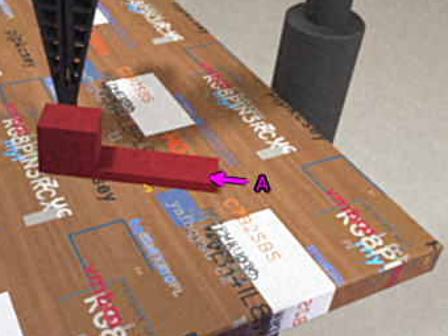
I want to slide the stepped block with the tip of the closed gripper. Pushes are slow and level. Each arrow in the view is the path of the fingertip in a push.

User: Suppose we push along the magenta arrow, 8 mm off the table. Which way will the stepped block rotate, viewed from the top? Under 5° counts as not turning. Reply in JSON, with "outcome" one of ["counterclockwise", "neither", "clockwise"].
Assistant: {"outcome": "neither"}
